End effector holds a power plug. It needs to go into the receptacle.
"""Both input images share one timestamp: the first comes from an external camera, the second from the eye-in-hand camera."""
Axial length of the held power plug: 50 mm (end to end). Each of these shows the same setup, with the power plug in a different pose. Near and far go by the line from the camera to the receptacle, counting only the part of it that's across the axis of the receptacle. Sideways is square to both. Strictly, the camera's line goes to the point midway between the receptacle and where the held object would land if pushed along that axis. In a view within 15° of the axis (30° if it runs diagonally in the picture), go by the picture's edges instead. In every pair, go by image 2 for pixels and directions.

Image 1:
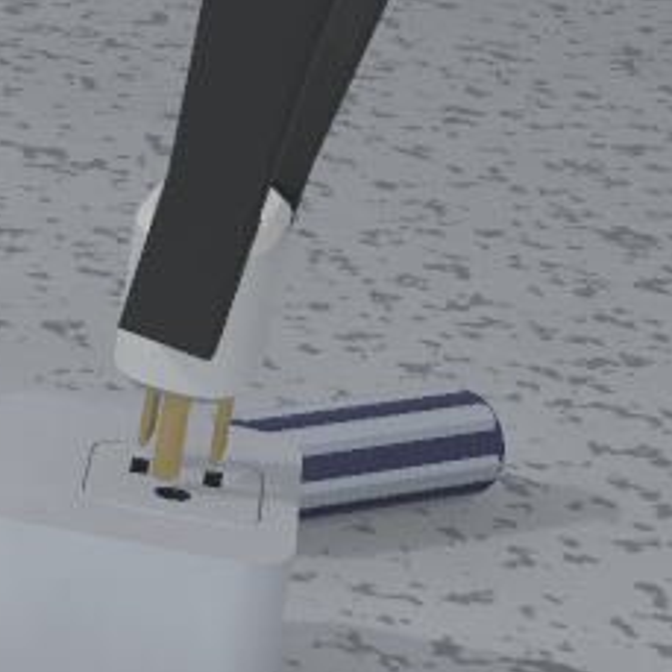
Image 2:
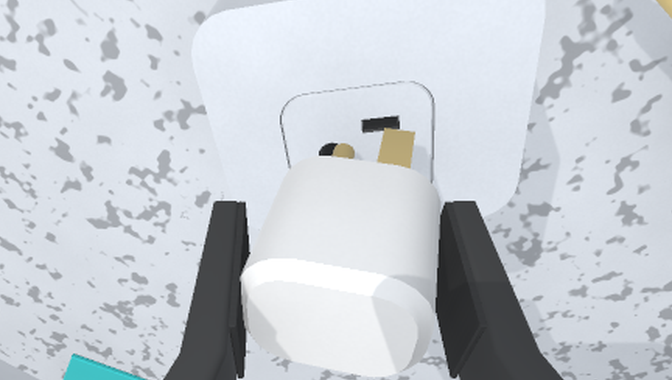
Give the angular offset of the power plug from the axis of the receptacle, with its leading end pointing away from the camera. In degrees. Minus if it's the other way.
0
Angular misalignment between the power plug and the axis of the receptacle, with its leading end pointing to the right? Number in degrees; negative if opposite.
9
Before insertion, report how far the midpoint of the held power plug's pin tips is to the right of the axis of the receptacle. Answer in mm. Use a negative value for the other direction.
3
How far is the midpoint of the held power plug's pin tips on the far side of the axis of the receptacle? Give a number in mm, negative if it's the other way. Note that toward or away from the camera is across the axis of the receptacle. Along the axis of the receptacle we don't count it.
-1
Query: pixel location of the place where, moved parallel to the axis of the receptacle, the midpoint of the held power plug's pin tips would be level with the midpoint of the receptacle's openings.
(370, 148)

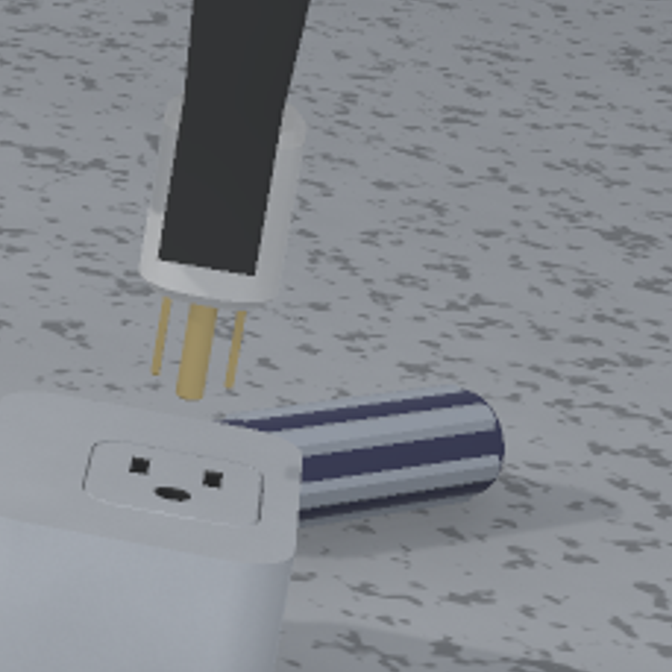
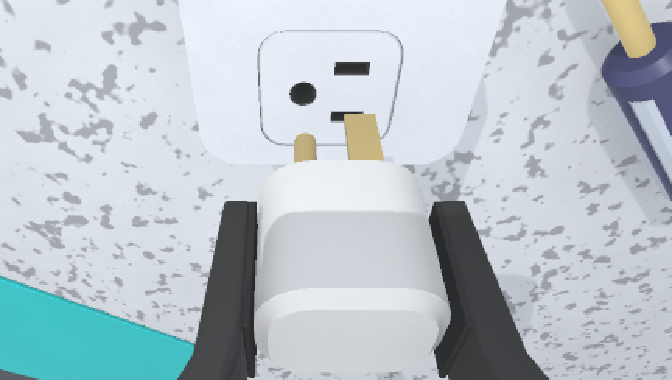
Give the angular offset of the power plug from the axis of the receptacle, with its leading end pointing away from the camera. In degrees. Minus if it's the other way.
0
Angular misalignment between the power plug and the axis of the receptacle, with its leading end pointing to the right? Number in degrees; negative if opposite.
0
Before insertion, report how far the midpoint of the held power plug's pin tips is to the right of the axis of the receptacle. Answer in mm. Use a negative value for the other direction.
0
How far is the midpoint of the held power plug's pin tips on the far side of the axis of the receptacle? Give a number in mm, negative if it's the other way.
0
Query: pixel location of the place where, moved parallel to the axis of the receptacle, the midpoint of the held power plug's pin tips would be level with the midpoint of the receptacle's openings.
(327, 94)

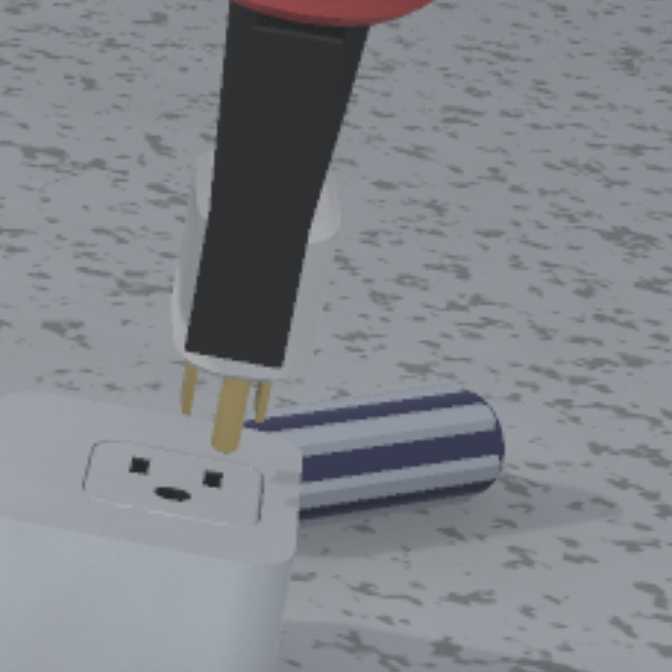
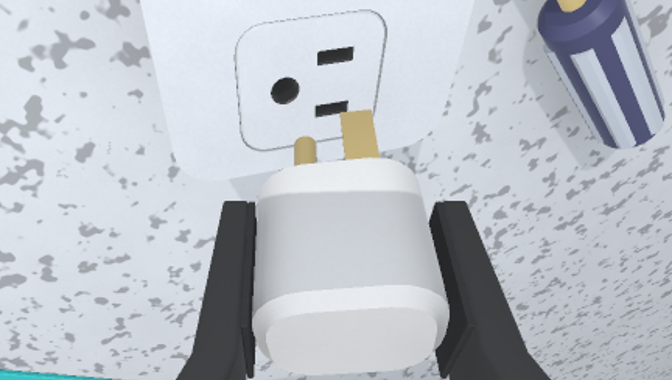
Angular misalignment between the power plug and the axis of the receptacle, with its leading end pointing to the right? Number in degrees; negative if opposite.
14
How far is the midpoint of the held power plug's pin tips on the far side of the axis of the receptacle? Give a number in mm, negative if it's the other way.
6
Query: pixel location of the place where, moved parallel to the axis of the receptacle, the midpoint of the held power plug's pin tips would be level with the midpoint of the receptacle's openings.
(316, 112)

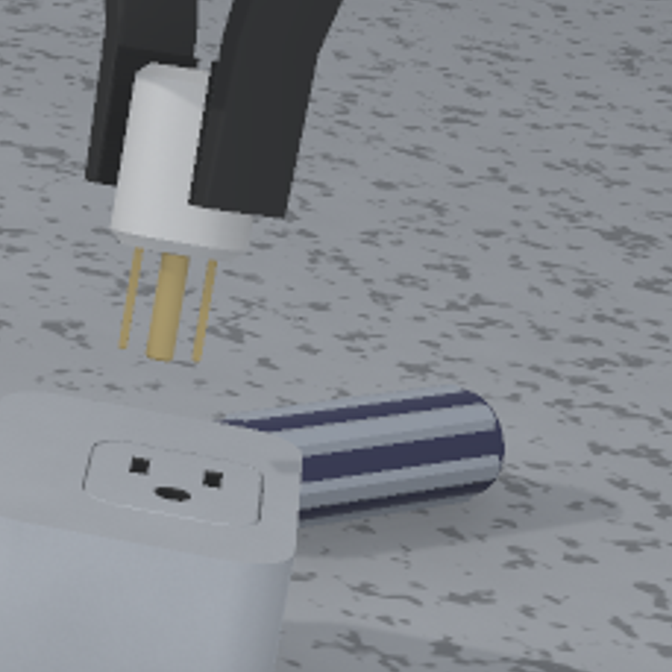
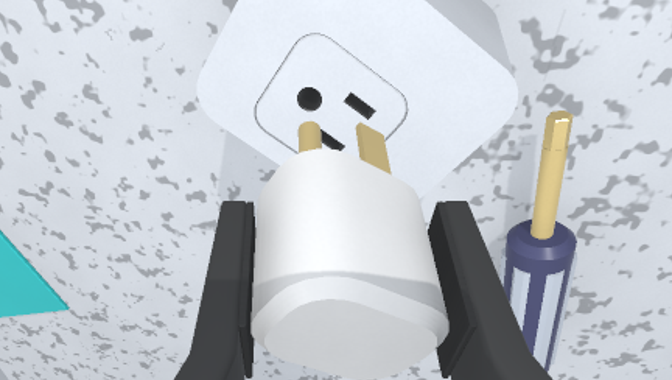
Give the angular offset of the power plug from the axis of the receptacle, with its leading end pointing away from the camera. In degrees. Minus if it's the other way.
-5
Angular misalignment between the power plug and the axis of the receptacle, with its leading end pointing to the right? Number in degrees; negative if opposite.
-13
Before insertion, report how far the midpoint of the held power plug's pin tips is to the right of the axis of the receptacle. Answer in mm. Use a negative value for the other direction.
3
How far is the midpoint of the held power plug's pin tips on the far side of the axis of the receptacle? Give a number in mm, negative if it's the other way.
-6
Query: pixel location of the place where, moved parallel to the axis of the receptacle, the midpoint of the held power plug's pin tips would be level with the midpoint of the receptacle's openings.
(344, 95)
